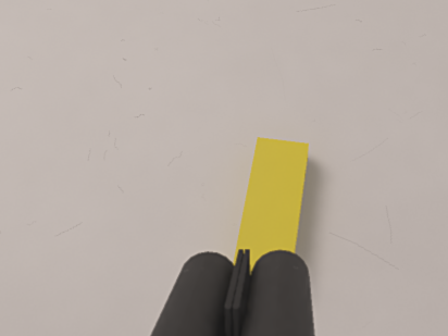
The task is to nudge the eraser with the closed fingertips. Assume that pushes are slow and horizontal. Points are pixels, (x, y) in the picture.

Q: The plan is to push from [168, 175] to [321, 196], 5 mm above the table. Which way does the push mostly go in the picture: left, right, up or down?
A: right

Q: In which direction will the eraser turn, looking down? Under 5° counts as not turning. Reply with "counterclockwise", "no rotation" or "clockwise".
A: clockwise
